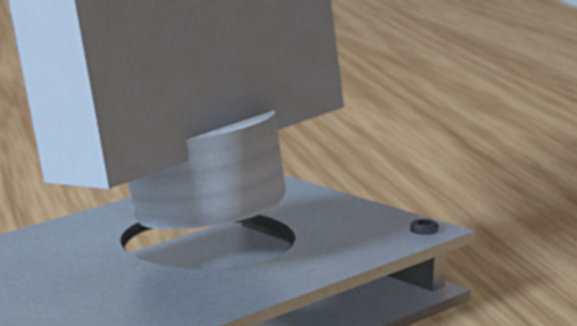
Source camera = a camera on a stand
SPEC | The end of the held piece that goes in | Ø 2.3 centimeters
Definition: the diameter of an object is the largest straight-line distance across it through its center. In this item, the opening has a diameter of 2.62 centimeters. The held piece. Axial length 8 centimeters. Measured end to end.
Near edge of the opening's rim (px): (207, 267)
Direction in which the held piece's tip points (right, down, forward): [0.17, 0.94, 0.31]
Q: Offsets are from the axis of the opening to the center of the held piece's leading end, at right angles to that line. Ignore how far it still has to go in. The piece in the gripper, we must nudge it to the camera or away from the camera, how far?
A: Away from the camera, 7 mm.
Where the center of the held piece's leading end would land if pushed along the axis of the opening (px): (210, 252)
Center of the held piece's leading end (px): (210, 207)
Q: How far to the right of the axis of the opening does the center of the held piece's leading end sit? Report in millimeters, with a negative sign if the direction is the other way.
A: 0
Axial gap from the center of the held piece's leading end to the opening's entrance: 7 mm
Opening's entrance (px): (207, 237)
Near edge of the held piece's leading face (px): (209, 226)
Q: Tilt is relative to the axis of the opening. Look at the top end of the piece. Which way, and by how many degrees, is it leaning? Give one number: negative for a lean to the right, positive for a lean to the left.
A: +8°
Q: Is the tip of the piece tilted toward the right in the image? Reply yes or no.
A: yes
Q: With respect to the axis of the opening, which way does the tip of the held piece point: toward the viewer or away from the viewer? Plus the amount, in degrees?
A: 5° toward
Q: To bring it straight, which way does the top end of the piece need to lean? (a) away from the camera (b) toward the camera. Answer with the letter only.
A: b
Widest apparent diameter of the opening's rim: 167 px
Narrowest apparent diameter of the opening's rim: 57 px
